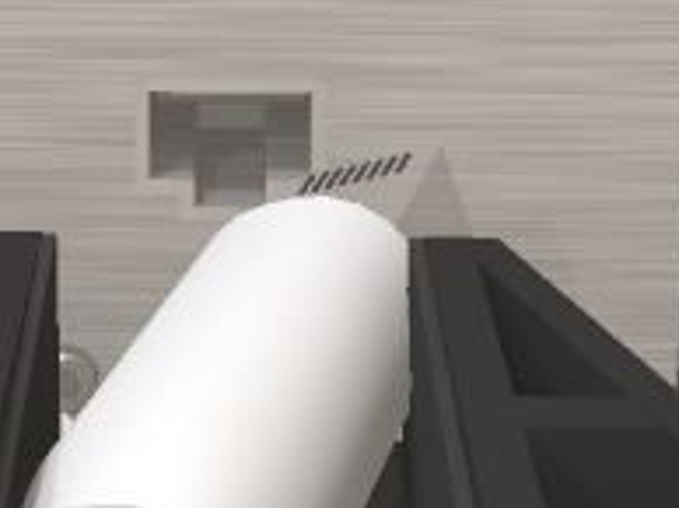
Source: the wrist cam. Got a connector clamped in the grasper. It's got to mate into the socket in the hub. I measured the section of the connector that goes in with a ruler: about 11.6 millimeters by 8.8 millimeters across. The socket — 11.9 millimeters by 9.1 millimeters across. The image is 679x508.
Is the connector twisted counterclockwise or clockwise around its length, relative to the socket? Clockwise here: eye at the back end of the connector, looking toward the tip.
Counterclockwise

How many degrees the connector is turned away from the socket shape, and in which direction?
21° counterclockwise

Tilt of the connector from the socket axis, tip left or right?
Right

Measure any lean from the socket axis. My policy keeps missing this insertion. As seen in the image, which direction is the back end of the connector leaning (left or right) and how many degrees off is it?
Left, 17 degrees

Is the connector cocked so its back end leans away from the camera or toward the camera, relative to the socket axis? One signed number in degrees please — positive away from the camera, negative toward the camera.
-2

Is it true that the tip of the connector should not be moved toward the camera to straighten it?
No
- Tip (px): [378, 205]
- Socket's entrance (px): [230, 136]
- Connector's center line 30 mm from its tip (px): [247, 422]
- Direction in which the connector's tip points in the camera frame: [0.33, -0.25, 0.91]
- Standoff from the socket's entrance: 12 mm
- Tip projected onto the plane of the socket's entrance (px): [367, 135]
